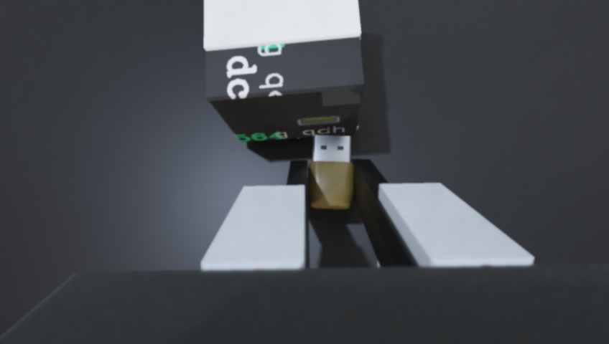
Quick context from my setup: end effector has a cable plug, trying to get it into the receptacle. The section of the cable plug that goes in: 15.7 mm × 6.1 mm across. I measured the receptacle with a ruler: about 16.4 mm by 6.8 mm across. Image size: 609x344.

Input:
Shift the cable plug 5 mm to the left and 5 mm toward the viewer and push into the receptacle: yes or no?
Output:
No. Tilt the cable plug's tail end 5° to the right, pivoting on its tip. Twist it 4° anticlockwise, as seen from its tail end. Then make that move, and push it straight in.
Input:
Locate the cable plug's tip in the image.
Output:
[332, 137]
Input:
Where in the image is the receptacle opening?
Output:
[318, 120]
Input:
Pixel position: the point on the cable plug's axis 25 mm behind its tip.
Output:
[330, 196]
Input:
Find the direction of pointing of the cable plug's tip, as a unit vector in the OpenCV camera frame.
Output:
[0.04, -0.97, 0.25]
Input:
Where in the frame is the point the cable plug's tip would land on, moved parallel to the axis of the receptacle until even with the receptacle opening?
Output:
[331, 124]
